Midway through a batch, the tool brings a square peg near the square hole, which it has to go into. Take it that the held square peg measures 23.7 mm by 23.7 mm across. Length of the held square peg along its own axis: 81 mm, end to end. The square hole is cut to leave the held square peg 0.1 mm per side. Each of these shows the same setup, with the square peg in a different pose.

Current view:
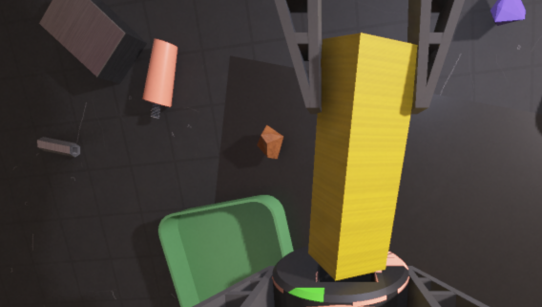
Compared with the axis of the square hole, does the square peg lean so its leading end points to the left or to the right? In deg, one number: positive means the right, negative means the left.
-5

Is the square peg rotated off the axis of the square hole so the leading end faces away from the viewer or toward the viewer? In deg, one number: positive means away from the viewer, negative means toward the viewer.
4

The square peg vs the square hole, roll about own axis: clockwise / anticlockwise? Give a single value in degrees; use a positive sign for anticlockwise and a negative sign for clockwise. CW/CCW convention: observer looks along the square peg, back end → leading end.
31

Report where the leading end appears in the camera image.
(345, 261)

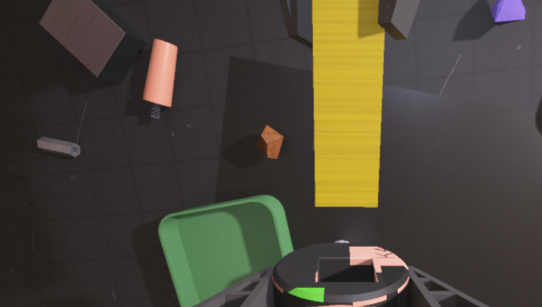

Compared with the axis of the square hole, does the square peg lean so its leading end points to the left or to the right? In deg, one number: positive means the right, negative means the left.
0

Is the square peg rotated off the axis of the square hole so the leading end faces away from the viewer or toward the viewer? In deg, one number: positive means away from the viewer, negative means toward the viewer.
-1

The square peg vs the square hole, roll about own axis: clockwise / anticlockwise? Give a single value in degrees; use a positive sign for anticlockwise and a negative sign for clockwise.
0

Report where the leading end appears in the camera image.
(346, 199)

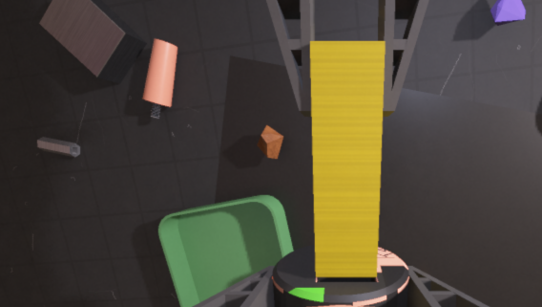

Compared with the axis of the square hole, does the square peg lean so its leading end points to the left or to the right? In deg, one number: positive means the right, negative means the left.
0

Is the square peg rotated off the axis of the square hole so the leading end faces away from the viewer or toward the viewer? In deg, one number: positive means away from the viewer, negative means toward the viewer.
0

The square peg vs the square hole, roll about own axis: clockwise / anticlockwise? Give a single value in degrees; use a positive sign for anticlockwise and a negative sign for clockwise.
0

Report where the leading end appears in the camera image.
(345, 264)

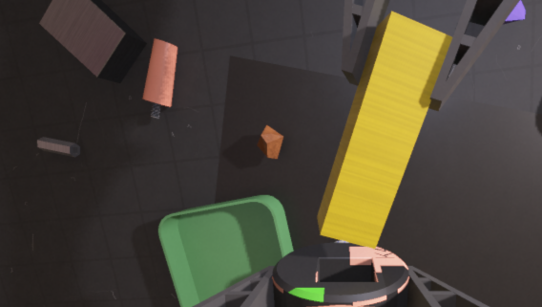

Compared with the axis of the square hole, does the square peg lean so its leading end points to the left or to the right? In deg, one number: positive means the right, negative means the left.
-18

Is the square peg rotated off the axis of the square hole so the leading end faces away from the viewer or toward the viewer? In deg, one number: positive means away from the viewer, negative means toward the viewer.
0

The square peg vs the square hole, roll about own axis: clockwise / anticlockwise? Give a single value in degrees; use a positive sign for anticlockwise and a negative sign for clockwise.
7

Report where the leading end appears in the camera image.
(344, 231)

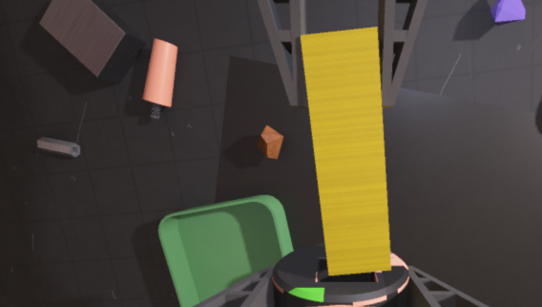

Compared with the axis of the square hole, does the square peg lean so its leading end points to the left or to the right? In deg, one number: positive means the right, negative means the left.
6

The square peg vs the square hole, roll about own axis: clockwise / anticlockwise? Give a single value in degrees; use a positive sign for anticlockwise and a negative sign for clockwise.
0

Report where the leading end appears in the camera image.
(358, 260)

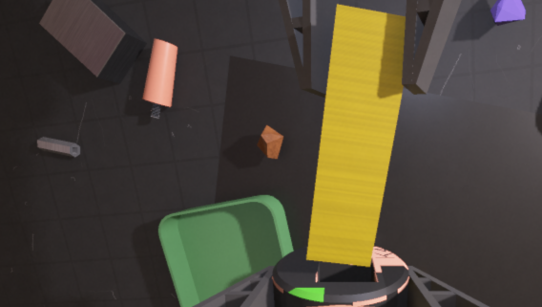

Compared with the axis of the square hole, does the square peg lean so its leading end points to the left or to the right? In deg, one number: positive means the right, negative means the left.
-8

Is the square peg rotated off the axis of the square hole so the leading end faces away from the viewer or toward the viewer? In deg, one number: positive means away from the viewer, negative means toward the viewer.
1

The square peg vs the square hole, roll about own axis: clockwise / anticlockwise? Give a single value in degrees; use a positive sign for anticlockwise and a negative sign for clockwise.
3

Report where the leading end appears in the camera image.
(337, 250)

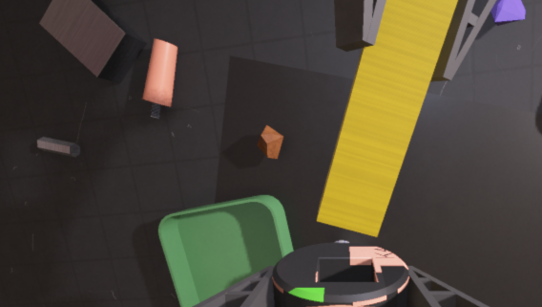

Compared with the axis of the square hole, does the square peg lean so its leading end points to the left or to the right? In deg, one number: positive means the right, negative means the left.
-16

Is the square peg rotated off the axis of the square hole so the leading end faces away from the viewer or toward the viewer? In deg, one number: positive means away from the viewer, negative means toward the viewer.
1

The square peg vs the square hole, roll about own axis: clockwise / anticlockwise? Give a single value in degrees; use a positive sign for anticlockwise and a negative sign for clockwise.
1

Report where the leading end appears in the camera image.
(346, 219)

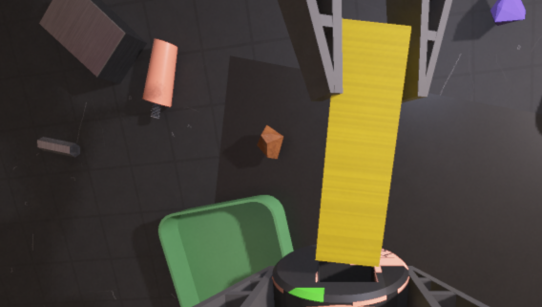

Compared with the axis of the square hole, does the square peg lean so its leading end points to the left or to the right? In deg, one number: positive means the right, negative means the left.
-6

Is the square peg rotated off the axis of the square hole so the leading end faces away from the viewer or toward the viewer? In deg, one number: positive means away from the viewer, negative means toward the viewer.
-6

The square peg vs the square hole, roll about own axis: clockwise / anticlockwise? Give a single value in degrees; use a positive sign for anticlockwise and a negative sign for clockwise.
-2

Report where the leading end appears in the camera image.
(347, 254)
